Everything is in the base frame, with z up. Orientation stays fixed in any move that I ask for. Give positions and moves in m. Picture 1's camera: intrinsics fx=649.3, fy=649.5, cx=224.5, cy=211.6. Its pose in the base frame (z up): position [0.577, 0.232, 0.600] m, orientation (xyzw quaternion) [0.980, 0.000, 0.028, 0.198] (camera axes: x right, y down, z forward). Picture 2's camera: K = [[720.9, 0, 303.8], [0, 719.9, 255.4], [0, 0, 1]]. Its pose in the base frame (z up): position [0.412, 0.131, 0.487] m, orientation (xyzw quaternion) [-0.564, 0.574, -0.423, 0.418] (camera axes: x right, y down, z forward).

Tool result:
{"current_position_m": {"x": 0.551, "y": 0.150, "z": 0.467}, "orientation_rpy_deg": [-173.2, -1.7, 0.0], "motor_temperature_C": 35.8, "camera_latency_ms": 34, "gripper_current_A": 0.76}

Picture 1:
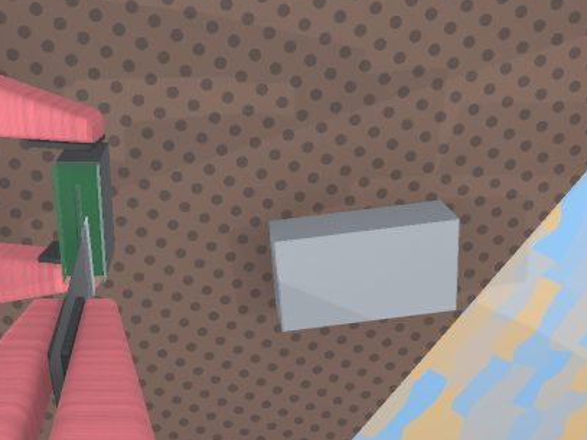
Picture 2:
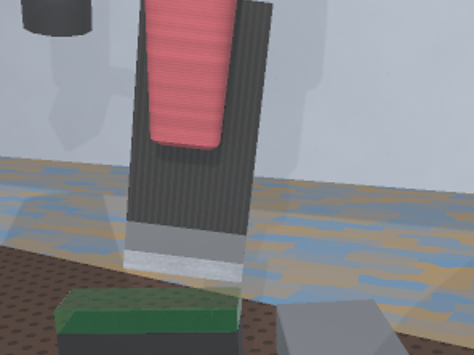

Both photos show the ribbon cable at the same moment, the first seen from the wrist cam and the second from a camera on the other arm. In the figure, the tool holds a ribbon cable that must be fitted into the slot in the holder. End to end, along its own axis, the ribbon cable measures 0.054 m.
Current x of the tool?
0.551 m
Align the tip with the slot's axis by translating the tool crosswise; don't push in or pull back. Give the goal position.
{"x": 0.548, "y": 0.156, "z": 0.467}
